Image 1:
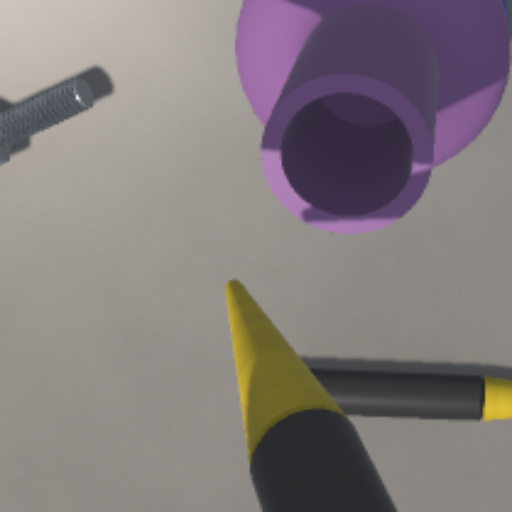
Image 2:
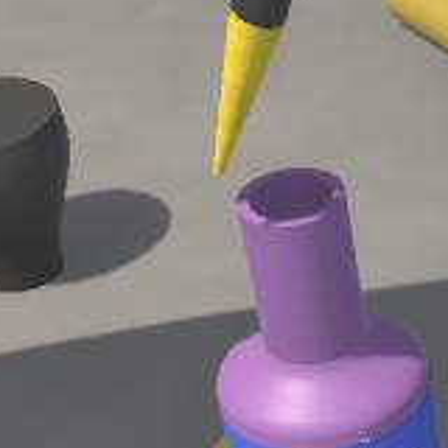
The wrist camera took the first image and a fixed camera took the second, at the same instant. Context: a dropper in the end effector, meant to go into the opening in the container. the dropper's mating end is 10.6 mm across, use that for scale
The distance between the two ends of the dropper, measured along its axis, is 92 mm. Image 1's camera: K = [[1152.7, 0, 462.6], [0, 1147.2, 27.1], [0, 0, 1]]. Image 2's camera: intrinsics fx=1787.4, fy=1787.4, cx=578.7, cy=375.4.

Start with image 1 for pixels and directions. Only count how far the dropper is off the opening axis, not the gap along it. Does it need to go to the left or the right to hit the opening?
right
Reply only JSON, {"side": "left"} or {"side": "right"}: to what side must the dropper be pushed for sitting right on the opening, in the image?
{"side": "right"}
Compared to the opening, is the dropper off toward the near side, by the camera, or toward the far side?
Toward the far side, 15.1 mm.
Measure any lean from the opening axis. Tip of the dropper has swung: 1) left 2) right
1
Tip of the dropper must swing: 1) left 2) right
2
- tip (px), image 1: (233, 287)
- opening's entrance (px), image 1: (347, 155)
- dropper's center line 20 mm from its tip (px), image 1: (269, 372)
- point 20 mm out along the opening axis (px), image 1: (330, 219)
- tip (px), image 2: (218, 172)
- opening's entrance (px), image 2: (290, 196)
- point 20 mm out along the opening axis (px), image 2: (275, 113)
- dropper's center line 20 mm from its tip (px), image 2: (240, 85)
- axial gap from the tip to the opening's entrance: 15.0 mm
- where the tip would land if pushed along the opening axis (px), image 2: (231, 235)
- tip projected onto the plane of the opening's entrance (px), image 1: (254, 233)
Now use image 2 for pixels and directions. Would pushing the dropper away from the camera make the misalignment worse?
No
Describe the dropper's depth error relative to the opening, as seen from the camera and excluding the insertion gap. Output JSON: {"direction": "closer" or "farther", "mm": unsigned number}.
{"direction": "closer", "mm": 11.1}
